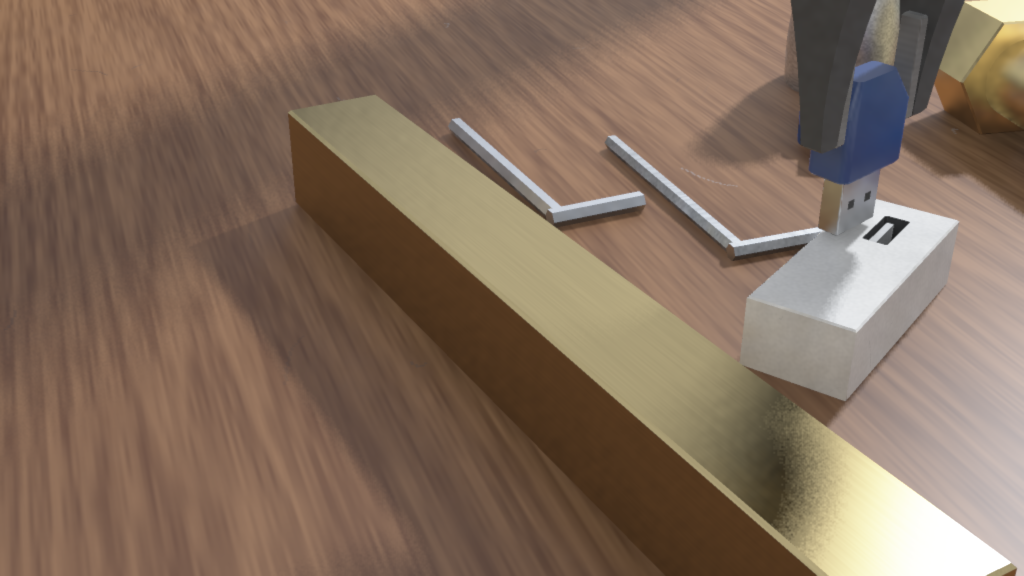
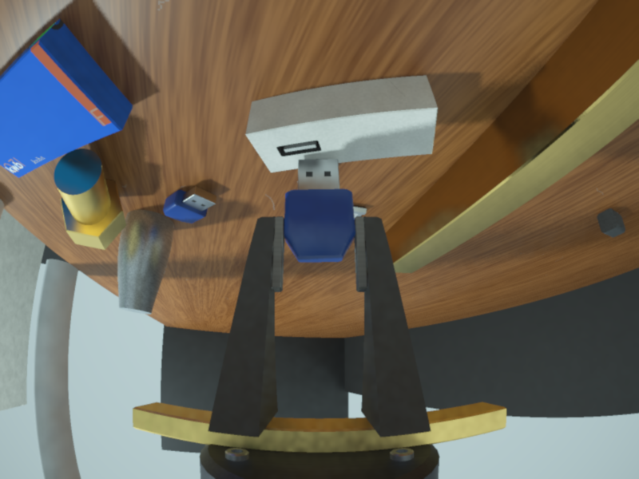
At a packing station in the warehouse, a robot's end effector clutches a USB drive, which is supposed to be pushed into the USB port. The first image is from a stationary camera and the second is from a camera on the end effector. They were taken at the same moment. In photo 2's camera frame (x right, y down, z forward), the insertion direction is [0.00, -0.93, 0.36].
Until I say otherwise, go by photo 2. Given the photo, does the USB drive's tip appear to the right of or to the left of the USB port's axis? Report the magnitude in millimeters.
Right, 5.8 mm

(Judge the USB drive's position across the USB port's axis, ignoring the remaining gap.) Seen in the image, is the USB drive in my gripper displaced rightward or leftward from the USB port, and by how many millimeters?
Rightward, 5.8 mm

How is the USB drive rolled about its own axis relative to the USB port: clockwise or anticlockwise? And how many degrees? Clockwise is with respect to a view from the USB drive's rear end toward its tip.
Clockwise, 13 degrees

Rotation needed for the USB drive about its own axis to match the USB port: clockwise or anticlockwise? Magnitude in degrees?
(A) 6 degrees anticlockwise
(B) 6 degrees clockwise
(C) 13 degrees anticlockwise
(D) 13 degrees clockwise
C

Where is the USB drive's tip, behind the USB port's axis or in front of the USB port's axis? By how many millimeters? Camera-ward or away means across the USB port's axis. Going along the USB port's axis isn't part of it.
Behind, 5.4 mm

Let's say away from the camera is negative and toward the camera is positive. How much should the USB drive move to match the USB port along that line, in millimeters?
+5.4 mm

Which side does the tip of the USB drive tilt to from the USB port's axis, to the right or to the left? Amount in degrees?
Left, 1 degree
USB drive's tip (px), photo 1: (845, 223)
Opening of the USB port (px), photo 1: (886, 230)
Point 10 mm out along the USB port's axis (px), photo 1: (894, 182)
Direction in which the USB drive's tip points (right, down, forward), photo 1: [0.01, 0.87, 0.50]
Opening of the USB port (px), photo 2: (299, 148)
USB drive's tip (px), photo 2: (318, 162)
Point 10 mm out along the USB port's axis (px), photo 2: (297, 176)
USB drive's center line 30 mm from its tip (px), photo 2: (320, 256)
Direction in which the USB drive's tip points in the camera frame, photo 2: [-0.02, -0.93, 0.37]
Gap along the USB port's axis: 1.2 mm
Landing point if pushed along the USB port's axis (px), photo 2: (318, 159)
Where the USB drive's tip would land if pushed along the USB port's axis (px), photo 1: (844, 228)
